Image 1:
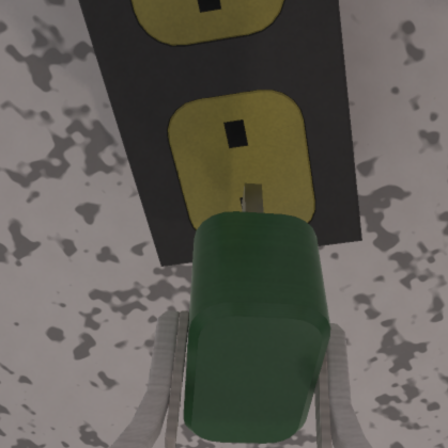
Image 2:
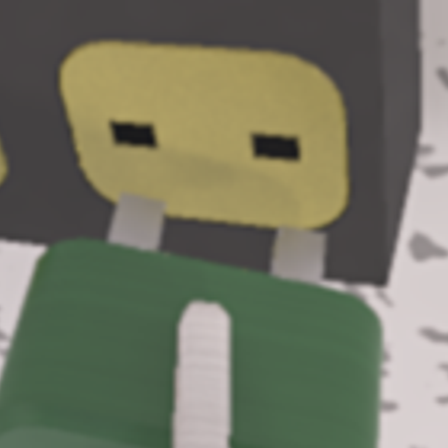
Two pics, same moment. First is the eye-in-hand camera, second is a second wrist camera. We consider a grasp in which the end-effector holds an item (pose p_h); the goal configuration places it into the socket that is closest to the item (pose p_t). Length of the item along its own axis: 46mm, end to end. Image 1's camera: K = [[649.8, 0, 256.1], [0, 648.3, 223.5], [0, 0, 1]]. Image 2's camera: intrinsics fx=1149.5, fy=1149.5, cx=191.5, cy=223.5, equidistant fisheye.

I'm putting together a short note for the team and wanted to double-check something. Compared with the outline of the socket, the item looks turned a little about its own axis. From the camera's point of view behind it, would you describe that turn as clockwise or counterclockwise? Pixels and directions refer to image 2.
Clockwise

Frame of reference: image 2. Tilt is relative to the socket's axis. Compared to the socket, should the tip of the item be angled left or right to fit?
Right.

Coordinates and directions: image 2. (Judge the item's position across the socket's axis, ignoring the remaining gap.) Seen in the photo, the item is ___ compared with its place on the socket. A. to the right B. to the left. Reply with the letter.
A

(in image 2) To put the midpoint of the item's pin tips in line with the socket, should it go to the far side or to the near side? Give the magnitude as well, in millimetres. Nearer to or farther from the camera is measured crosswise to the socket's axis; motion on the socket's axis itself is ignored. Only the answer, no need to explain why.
Far side, 2.7 mm

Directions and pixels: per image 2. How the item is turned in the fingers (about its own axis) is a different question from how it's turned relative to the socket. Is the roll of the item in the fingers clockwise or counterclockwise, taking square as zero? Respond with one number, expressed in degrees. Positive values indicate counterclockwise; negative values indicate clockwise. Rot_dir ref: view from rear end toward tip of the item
0

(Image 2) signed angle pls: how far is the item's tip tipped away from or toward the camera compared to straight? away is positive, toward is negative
+5°

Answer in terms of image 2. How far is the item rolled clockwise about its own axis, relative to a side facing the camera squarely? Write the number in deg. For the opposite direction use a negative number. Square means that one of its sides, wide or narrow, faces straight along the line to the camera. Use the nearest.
+2
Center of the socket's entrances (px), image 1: (243, 172)
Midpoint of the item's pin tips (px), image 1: (246, 228)
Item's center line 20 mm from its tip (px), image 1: (249, 287)
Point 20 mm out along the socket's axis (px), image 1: (241, 213)
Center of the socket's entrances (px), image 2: (203, 140)
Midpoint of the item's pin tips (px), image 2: (221, 220)
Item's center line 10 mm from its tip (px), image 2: (212, 273)
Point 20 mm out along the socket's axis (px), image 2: (163, 237)
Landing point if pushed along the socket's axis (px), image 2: (249, 145)
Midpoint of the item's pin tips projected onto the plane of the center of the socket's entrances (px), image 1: (248, 195)

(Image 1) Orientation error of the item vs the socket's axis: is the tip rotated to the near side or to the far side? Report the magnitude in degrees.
Near side, 8°

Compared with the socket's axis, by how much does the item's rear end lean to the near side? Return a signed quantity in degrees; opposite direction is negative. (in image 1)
-8
